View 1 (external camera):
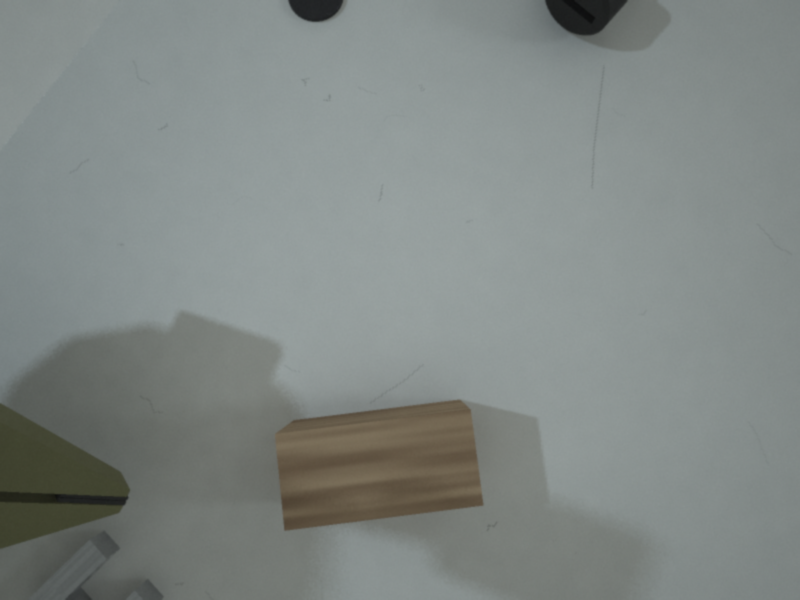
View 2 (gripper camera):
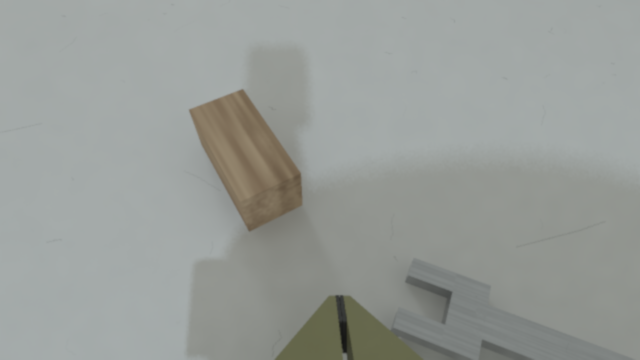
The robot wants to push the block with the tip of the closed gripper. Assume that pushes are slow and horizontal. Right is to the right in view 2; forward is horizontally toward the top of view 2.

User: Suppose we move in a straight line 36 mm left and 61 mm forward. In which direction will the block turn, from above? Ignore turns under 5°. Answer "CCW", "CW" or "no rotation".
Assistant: no rotation

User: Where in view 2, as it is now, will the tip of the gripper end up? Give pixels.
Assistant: (263, 186)

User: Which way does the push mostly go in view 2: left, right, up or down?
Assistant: up

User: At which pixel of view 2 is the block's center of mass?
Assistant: (245, 157)

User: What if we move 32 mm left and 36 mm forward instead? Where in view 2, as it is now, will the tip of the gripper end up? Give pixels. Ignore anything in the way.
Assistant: (268, 231)

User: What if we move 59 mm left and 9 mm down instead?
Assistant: (203, 315)

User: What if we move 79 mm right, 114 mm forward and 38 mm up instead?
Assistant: (494, 57)

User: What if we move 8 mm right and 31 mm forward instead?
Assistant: (354, 242)
